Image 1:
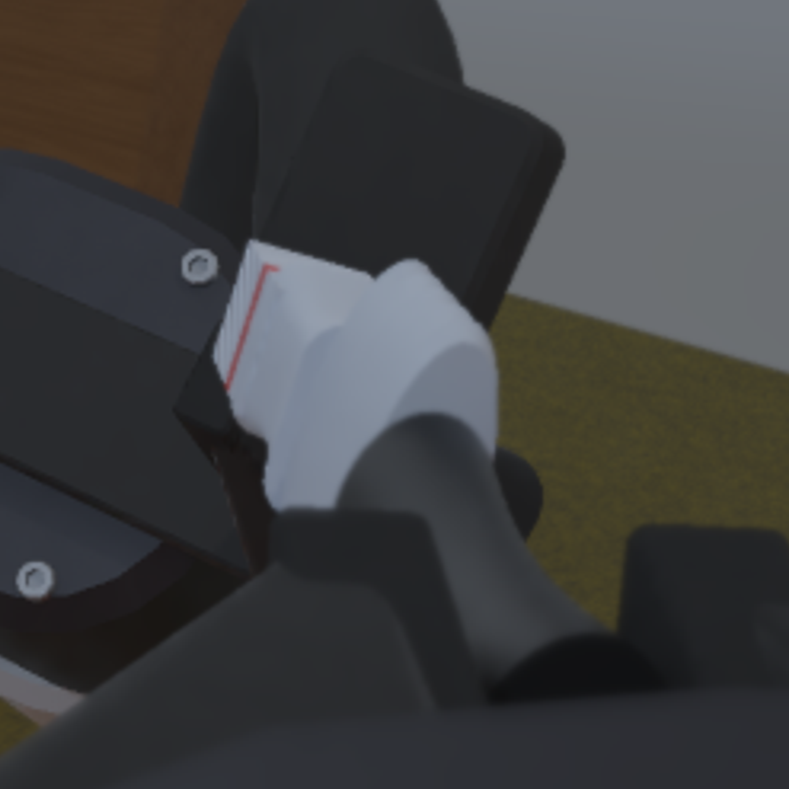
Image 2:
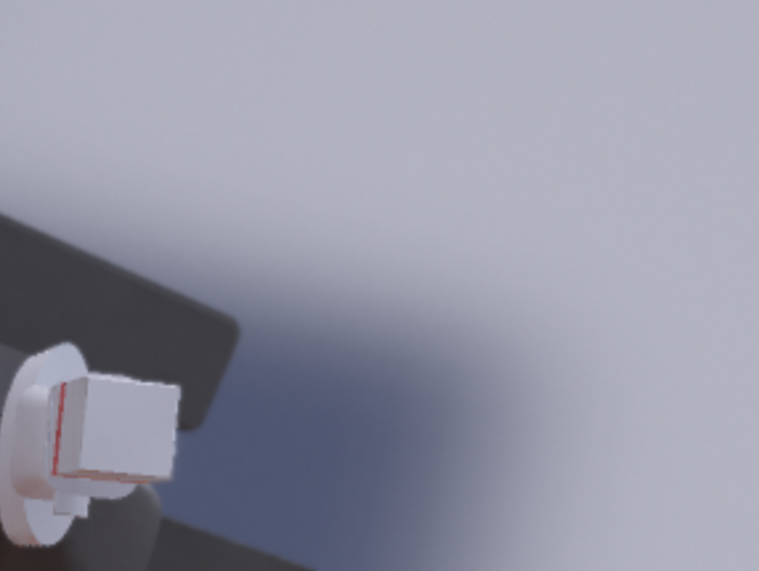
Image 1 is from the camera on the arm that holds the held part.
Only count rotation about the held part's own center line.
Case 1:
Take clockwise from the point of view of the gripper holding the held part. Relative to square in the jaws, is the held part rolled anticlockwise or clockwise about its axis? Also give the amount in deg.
clockwise, 15 degrees
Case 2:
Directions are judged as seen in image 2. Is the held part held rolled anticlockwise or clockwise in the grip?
anticlockwise
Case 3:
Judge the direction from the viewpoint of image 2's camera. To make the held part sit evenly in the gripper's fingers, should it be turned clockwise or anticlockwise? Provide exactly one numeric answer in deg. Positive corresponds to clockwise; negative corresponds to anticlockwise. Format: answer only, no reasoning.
15
